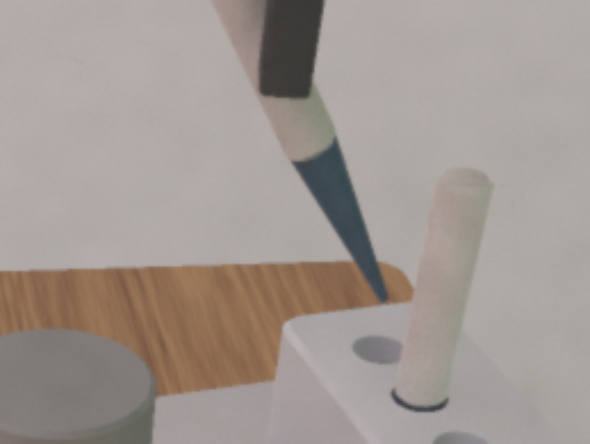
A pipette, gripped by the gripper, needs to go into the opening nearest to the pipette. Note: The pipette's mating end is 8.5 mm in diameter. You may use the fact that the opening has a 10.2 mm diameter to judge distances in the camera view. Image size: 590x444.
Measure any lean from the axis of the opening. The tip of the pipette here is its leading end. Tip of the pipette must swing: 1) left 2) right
1
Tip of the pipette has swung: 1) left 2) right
2
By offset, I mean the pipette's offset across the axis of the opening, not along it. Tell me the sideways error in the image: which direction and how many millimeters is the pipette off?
Left, 0.8 mm
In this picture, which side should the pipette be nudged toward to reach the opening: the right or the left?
It should be nudged toward the right.
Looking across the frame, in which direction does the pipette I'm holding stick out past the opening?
To the left.
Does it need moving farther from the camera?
Yes.
